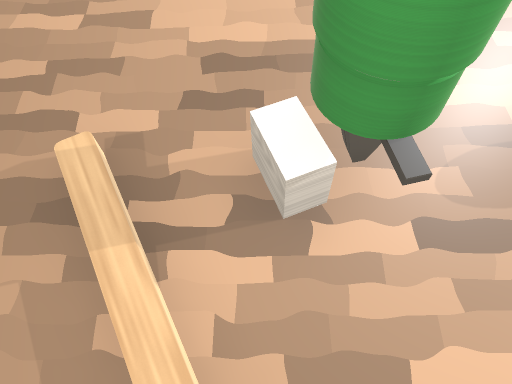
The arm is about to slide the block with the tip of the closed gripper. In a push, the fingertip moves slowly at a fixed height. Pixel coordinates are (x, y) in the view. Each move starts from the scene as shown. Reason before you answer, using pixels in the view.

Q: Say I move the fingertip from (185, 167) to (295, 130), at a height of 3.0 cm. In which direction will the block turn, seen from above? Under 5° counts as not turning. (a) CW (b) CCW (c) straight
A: Center of mass: (289, 158)
Looking along the push, its line passes 1.4 cm left of the center of mass.
Pushing on the left turns it clockwise.
Answer: a

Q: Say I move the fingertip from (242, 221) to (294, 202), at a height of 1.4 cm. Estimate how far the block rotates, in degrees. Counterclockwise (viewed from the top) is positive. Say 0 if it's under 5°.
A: Center of mass: (289, 158)
Looking along the push, its line passes 2.4 cm right of the center of mass.
Pushing on the right turns it counterclockwise.
Answer: 32

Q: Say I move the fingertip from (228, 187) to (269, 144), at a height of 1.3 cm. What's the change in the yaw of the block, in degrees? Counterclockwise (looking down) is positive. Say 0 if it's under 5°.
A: Center of mass: (289, 158)
Looking along the push, its line passes 2.1 cm left of the center of mass.
Pushing on the left turns it clockwise.
Answer: -37
